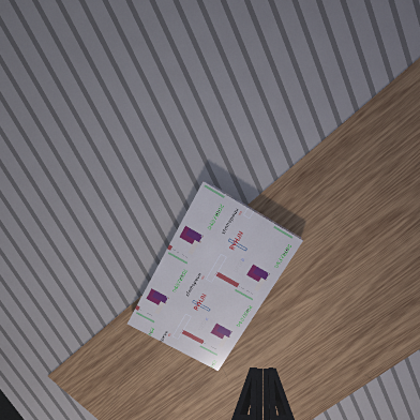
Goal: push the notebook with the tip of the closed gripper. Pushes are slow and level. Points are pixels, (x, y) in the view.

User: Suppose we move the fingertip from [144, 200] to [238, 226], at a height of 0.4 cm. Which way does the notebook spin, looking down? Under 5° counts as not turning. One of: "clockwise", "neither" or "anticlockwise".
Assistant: clockwise

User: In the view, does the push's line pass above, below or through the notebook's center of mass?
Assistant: Above it

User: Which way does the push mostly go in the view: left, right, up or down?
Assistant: right
